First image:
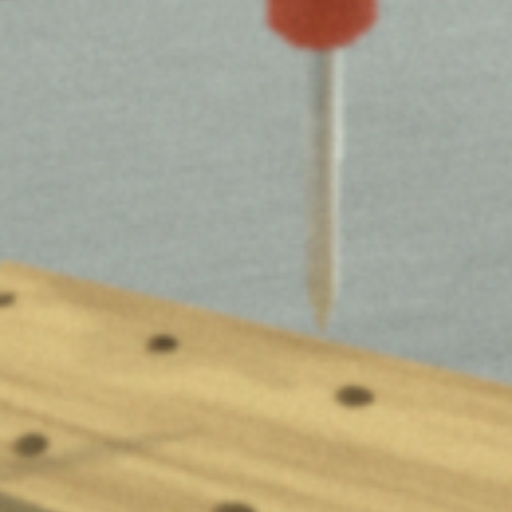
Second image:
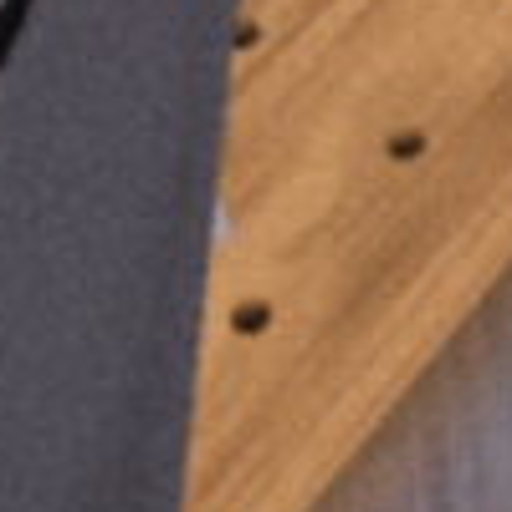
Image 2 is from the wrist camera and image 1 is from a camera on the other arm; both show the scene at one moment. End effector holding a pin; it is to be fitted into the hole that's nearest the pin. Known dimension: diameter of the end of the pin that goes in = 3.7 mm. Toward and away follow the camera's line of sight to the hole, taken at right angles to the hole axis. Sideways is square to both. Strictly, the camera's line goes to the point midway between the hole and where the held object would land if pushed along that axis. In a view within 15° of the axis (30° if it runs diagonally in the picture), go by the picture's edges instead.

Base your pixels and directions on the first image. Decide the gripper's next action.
Shift the pin 3.5 mm right and 1.7 mm farther from the camera. Then slide it straight in.
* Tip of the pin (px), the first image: [322, 332]
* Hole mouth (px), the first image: [353, 396]
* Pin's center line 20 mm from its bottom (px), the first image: [321, 167]
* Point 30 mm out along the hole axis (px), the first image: [355, 157]
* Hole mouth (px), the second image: [250, 315]
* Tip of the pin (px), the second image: [228, 250]
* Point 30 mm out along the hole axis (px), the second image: [192, 199]
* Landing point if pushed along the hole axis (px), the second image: [245, 284]
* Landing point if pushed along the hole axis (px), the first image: [322, 403]

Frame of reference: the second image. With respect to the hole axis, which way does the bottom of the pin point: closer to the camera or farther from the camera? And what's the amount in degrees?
Unclear from this view: somewhere between 7° closer and 27° farther. A closer look or another angle would help.
